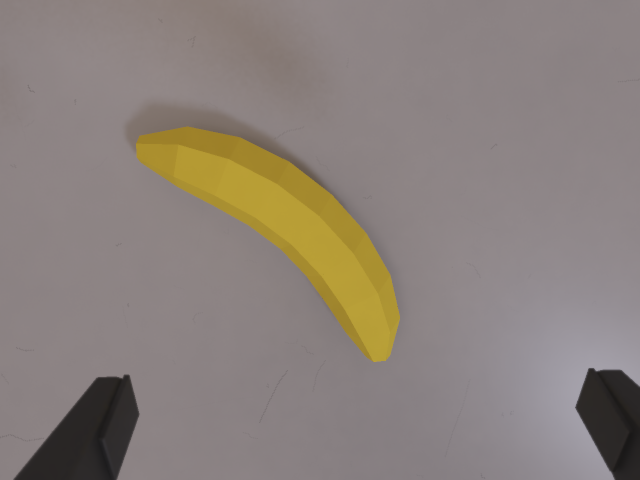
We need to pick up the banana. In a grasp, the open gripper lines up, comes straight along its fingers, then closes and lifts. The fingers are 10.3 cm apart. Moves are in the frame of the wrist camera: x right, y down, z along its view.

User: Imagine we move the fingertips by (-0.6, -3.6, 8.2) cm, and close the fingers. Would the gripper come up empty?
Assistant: No.

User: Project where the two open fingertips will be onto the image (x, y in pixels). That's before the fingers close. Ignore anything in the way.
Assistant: (194, 239) and (462, 236)

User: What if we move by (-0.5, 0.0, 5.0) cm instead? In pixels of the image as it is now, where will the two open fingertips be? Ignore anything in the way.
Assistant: (173, 349) and (491, 345)

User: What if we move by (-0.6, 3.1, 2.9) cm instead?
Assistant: (148, 474) and (508, 468)

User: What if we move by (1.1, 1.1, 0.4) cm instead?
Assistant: (186, 437) and (619, 430)
